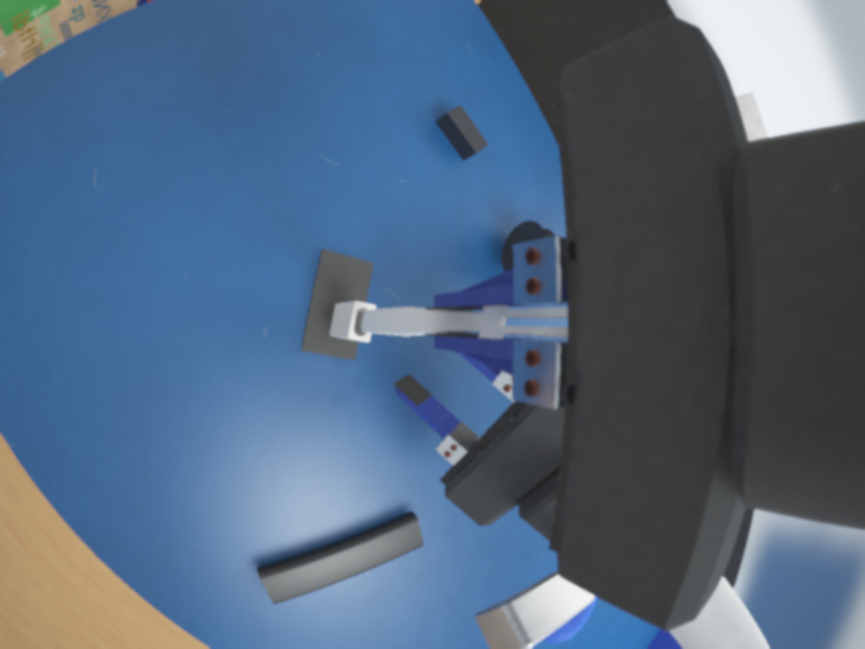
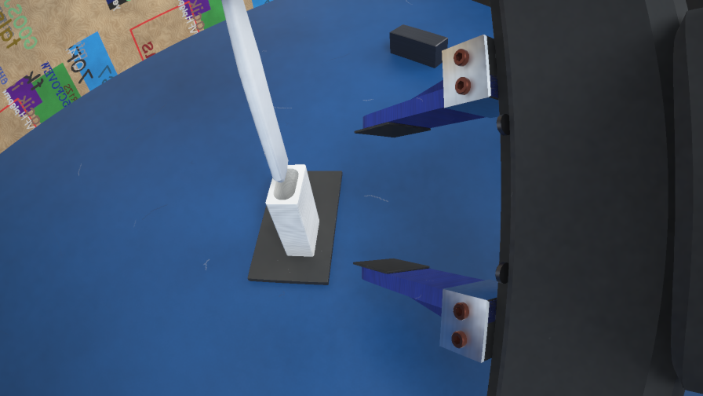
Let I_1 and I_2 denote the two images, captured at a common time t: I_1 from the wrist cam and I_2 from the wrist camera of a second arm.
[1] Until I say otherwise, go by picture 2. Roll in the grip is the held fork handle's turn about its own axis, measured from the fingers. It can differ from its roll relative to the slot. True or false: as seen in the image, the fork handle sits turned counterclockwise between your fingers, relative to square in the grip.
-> False
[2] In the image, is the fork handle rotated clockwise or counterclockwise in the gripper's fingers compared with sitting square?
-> clockwise
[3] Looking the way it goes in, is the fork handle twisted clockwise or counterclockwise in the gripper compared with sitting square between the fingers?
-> It's twisted clockwise in the gripper.
